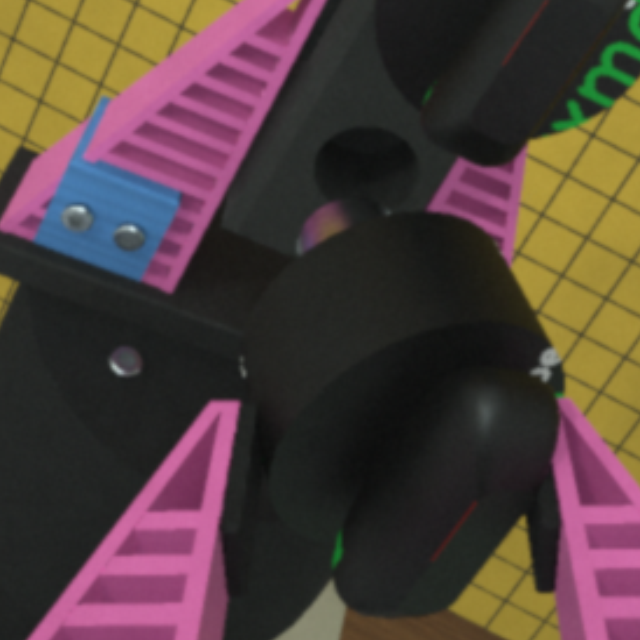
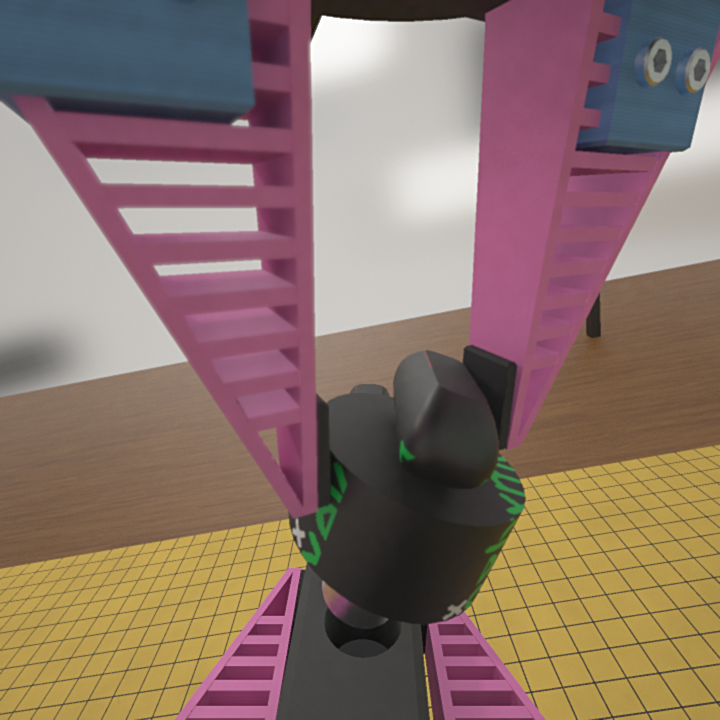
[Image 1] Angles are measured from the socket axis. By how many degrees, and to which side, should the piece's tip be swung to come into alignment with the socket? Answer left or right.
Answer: 18 degrees, right

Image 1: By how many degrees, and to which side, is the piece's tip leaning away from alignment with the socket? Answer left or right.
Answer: 18 degrees, left

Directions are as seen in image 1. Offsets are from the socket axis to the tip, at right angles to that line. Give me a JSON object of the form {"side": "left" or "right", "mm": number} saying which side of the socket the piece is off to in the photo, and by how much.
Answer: {"side": "left", "mm": 2.5}

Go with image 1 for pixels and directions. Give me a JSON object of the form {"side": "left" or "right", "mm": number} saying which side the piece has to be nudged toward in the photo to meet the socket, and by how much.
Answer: {"side": "right", "mm": 2.5}

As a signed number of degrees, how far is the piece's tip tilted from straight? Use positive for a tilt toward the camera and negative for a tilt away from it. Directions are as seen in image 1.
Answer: +6°

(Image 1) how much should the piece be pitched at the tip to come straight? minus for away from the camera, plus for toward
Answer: -6°

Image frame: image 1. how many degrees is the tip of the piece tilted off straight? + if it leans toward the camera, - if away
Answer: +6°

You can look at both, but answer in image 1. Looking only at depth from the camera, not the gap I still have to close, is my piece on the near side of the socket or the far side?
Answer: It's on the far side.
